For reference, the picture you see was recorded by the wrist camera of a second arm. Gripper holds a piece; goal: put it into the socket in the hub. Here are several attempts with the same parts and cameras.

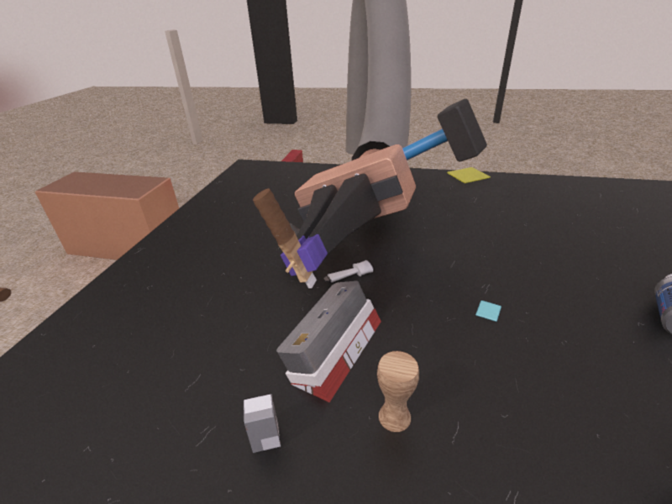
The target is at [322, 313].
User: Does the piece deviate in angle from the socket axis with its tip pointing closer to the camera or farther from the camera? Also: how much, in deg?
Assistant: 8° farther

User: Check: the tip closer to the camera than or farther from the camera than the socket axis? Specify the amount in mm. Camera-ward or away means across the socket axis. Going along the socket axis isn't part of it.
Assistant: 1.1 mm farther

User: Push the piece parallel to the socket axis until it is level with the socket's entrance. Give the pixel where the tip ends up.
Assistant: [326, 310]

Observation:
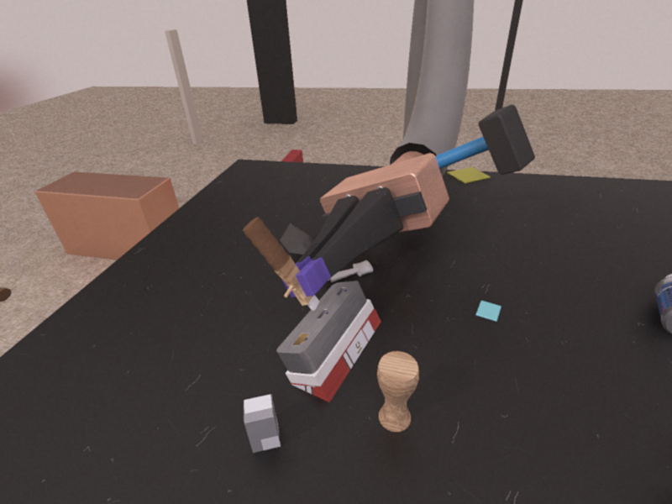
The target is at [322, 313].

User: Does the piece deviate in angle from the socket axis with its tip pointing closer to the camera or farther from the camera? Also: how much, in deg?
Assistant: 2° farther

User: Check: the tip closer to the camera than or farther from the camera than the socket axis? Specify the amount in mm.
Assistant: 5.8 mm closer

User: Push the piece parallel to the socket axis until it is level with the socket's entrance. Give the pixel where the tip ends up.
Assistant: [322, 317]

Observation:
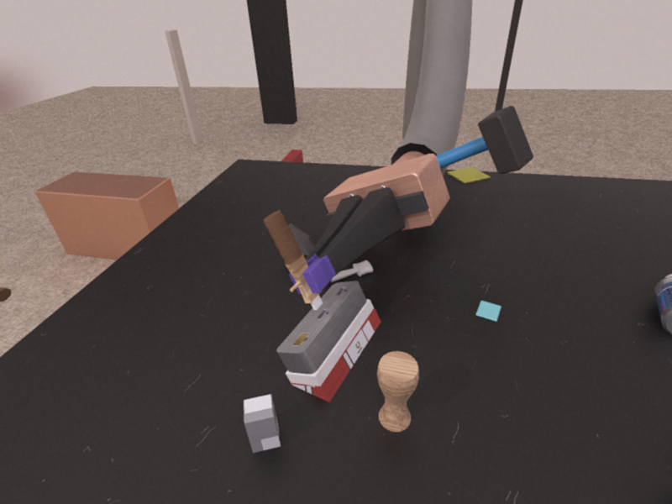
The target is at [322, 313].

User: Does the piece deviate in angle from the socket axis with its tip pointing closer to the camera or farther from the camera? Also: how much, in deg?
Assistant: 0°

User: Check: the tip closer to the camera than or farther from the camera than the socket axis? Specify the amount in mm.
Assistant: 0.0 mm

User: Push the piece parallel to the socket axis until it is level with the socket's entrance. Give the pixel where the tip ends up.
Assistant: [322, 313]

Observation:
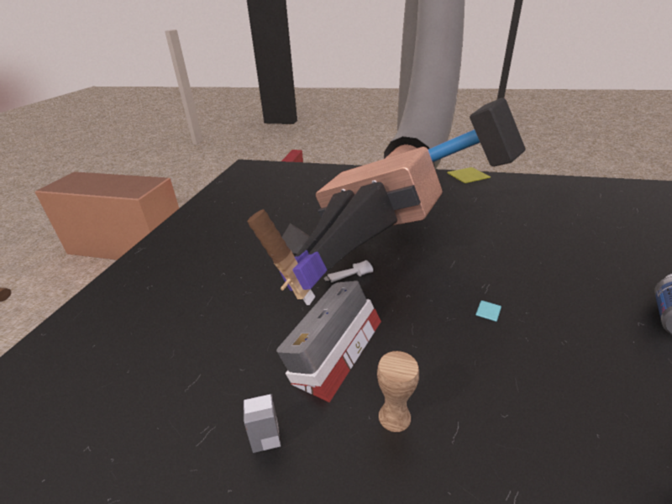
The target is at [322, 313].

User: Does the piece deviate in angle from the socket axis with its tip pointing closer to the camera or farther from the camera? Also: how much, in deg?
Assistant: 4° farther

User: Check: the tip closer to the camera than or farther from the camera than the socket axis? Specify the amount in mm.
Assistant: 2.9 mm farther

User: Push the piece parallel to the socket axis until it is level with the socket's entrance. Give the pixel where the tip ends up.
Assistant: [317, 313]

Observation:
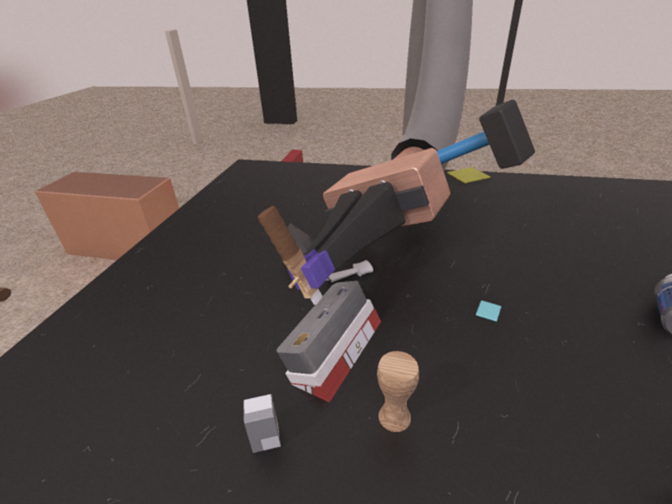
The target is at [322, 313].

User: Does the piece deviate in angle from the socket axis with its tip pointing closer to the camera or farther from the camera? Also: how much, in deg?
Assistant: 3° farther

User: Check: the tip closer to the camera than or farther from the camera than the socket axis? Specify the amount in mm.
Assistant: 1.6 mm closer

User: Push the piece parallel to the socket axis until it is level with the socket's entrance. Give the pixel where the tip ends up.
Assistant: [324, 313]

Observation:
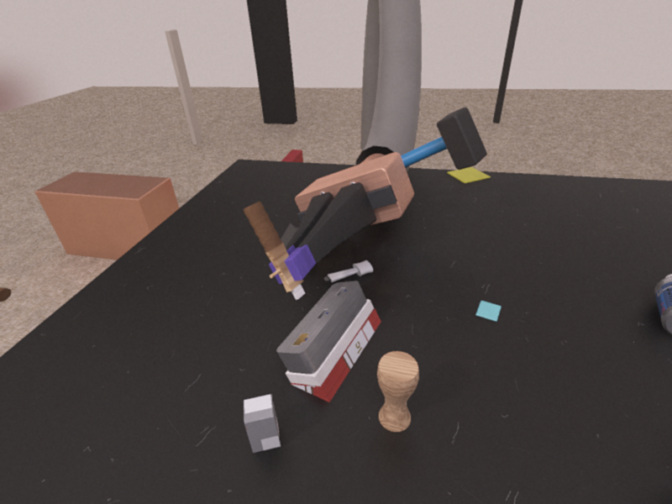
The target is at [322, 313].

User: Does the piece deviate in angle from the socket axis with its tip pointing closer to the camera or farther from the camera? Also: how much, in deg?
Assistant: 9° closer

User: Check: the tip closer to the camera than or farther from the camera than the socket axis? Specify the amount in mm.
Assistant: 8.8 mm farther

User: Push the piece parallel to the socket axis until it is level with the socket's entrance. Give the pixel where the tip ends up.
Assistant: [309, 314]

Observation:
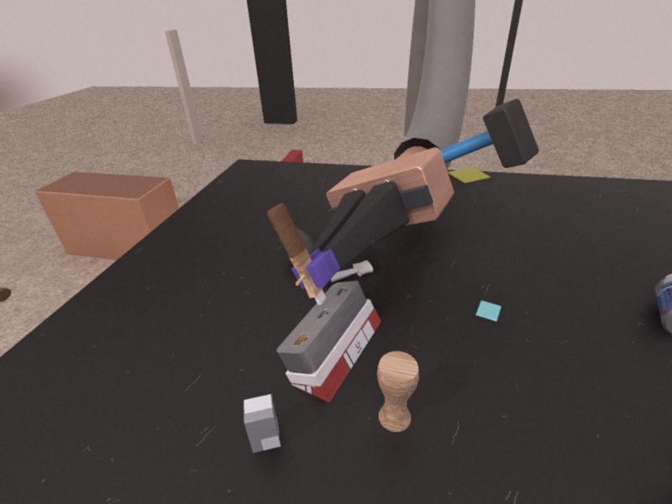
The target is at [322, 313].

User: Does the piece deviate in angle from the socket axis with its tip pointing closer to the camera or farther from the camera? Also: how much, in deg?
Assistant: 0°

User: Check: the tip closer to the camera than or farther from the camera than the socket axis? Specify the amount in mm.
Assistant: 3.6 mm closer

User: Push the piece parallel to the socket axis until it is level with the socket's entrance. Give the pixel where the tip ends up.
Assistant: [328, 312]

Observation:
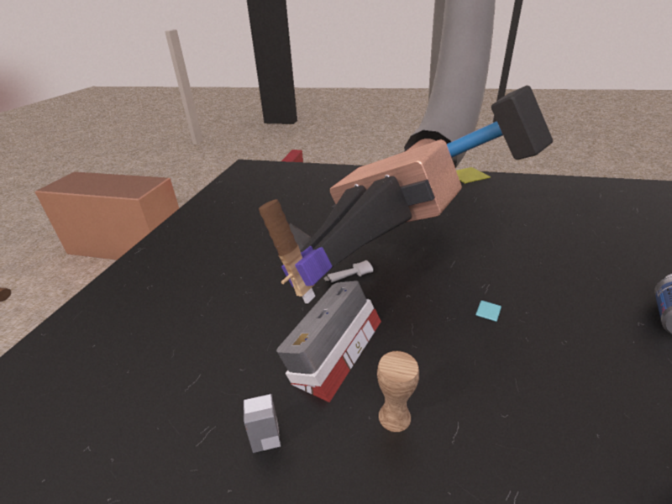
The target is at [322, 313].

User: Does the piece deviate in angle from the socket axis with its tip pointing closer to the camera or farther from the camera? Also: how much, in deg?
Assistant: 4° farther

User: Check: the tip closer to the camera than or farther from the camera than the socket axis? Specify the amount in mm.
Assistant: 2.8 mm closer

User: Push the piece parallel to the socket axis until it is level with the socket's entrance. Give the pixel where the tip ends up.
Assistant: [319, 317]
